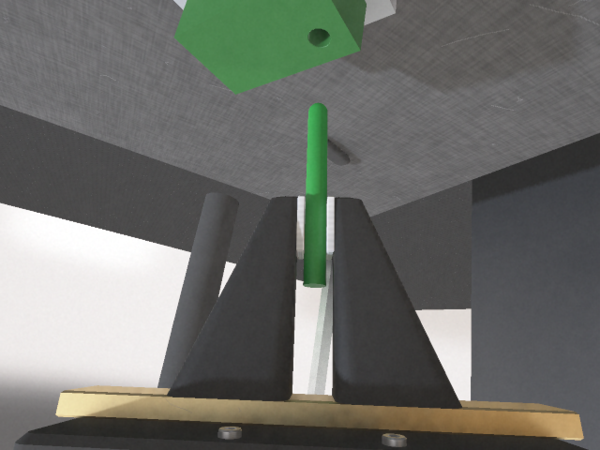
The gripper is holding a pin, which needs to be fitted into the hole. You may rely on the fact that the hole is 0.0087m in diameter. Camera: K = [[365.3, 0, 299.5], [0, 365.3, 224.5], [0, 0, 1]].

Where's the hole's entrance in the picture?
(319,38)
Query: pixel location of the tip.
(318,105)
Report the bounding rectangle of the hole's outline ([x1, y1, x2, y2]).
[308, 28, 330, 47]
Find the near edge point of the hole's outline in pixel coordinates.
(320,29)
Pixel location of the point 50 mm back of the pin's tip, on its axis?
(315,240)
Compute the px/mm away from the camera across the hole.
2.1
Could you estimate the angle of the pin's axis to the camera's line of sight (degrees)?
52°
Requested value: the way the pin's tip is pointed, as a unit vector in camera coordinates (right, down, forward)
[0.03, -0.94, 0.33]
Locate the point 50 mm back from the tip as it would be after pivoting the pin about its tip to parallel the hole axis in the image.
(295,238)
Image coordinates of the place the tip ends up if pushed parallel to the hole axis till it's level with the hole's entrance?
(329,39)
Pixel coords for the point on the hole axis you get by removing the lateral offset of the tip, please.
(307,104)
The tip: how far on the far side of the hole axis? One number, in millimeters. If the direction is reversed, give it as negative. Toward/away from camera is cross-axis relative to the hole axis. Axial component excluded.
-0.6
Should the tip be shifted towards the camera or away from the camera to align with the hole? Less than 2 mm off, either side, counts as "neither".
neither
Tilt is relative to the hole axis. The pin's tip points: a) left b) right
a
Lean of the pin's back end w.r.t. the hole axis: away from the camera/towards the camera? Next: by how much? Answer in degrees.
towards, 1°
